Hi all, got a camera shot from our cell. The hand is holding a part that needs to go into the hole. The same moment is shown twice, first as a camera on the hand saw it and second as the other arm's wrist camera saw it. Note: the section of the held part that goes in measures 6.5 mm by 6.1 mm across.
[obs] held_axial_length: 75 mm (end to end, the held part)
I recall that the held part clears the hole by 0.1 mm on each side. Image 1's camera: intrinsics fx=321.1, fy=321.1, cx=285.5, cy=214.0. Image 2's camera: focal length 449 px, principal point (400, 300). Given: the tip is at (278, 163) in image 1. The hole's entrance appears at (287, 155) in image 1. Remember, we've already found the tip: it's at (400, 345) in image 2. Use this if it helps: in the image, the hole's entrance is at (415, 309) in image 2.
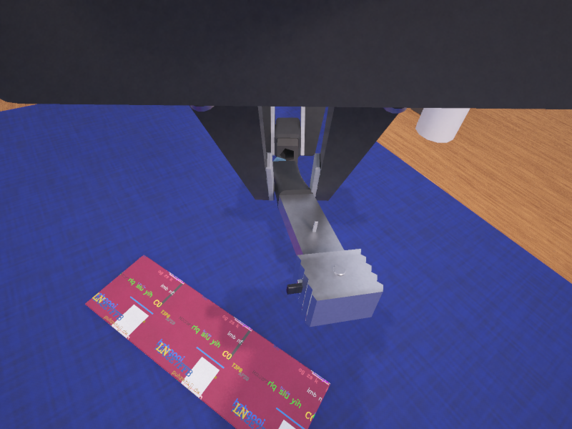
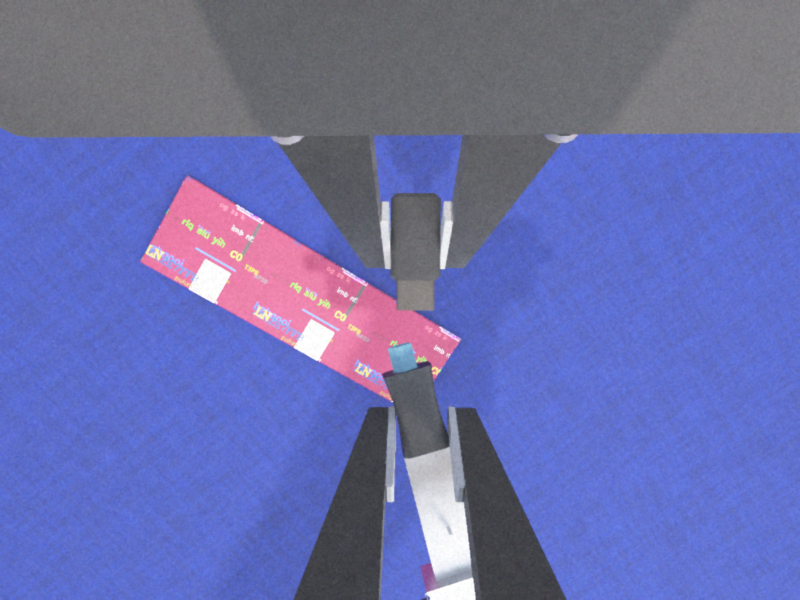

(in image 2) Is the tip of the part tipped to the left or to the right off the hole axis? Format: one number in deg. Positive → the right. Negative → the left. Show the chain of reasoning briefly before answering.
Tip at (400, 345)
50 mm back along its center line: (448, 530)
If it were straight, that would be at (399, 535)
The difference has a component of 48.4 px to the right
At about 3.83 px/mm, that's 48.4 / 3.83 = 12.6 mm
Its back end leans asin(12.6 / 50) = 15° that way, so its tip points to the left
=> -15

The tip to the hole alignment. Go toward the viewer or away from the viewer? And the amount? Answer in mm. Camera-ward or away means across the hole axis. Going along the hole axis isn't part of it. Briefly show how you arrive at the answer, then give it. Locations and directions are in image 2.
Image 2: tip at (400, 345), hole at (415, 309)
Image 1: tip at (278, 163), hole at (287, 155)
Let g be the gap along the axis, d the offset away from image 2's camera, and s the offset to the right in image 2
s ≈ -3.8 mm
In image 2 it looks 9.3 mm out along the axis: 1.0 g - 0.05 d = 9.3
In image 1 it looks 3.5 mm out along the axis: 0.48 g + 0.88 d = 3.5
Solving: g = 9.2 mm, d = -1.1 mm
=> 1.1 mm away

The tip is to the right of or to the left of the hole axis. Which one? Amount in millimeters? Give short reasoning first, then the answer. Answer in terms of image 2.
Tip at (400, 345), hole at (415, 309)
Gap along the axis ≈ 9.2 mm
Pushed straight in, it lands at (400, 309)
Its miss has a component of 14.8 px to the left
Scale that way ≈ 3.85 px/mm
Offset = 14.8 / 3.85 = 3.8 mm
=> 3.8 mm left
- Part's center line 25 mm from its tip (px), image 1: (293, 196)
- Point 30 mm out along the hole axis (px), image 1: (287, 193)
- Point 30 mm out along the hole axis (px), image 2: (414, 423)
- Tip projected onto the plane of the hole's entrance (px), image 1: (279, 152)
